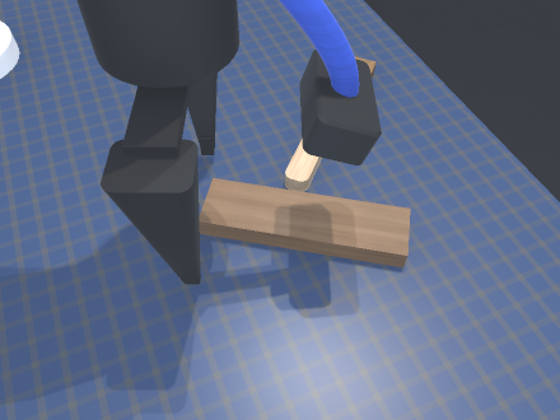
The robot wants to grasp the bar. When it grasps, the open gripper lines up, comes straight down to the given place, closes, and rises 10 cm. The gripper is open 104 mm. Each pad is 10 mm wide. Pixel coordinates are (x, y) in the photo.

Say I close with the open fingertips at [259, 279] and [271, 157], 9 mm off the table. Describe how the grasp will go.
It's held firmly, and lifts cleanly.
